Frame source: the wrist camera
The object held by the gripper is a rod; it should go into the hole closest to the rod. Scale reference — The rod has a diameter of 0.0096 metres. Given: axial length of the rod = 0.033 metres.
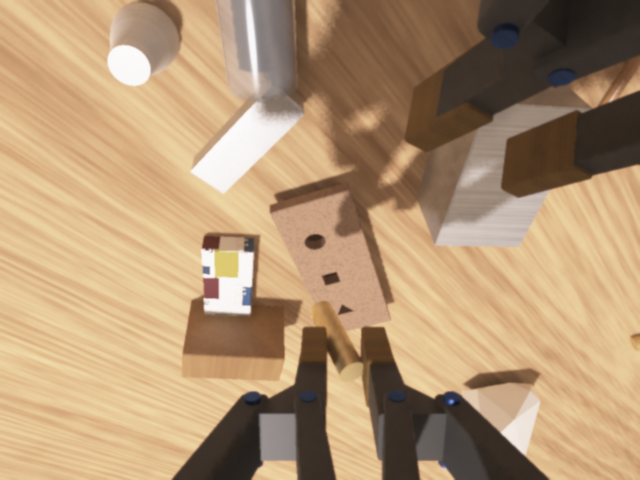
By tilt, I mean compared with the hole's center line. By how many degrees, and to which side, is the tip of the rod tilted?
16° to the left
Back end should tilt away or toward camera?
away
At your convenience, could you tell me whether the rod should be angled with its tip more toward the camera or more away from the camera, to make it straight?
Toward
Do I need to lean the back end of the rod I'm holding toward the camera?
No.
